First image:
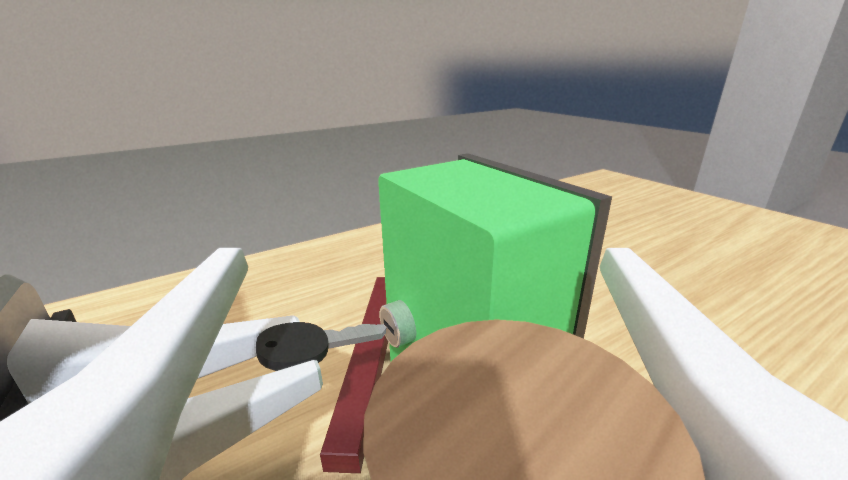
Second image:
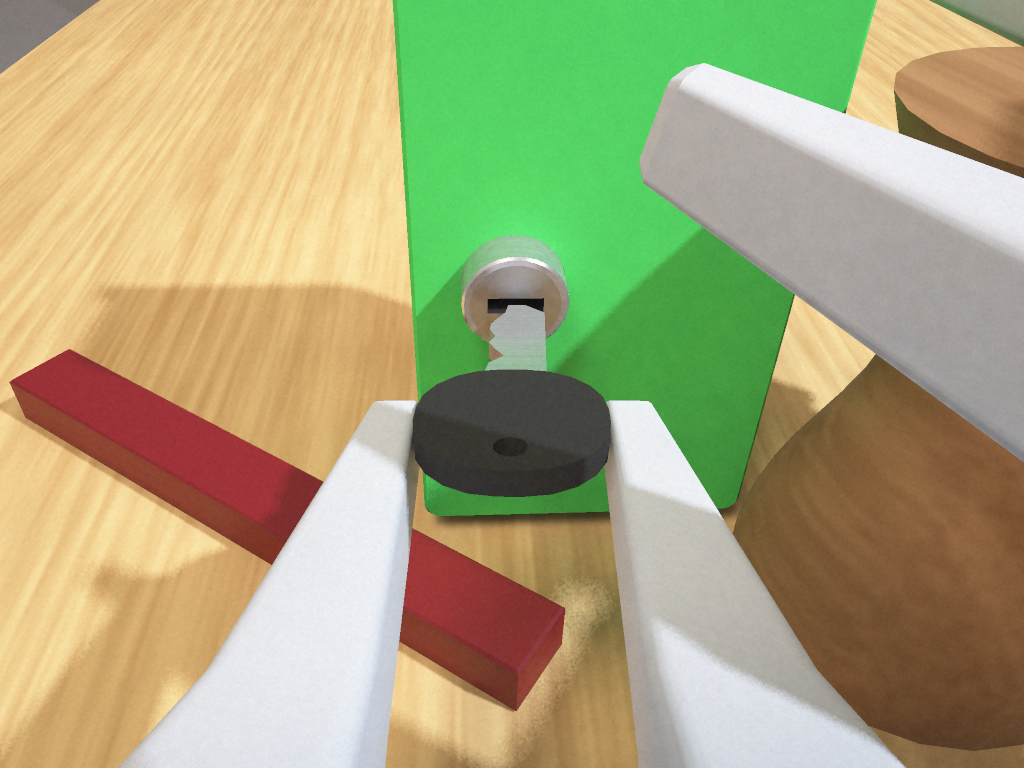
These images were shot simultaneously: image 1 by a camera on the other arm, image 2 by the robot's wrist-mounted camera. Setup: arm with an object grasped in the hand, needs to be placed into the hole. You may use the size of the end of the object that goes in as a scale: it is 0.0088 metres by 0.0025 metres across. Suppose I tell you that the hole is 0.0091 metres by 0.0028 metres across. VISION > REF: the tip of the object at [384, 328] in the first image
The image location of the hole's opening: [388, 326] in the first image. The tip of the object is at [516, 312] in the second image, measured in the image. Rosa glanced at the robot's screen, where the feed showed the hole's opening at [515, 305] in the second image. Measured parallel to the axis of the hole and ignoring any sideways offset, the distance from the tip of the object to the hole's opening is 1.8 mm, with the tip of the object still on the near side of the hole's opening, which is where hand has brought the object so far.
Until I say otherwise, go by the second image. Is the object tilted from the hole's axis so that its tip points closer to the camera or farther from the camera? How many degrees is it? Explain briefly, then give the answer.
Tip at [516, 312]
30 mm back along its center line: [512, 406]
If it were straight, that would be at [530, 438]
The difference has a component of 31.4 px closer to the camera
At about 5.84 px/mm, that's 31.4 / 5.84 = 5.4 mm
Its rear end leans asin(5.4 / 30) = 10° that way, so its tip points farther from the camera
So: farther, 10°
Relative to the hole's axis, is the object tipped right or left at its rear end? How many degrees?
left, 3°
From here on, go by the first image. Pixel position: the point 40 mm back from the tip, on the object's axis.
[277, 347]
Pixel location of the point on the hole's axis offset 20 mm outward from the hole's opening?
[341, 345]
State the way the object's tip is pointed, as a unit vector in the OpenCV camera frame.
[0.88, -0.05, 0.48]
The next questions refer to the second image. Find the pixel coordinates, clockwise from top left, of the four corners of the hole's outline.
[487, 298], [544, 298], [543, 312], [487, 313]
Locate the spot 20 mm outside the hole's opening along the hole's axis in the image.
[524, 382]
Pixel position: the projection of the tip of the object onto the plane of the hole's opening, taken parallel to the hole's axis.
[516, 305]
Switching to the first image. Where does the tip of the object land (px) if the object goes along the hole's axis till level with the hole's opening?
[388, 327]
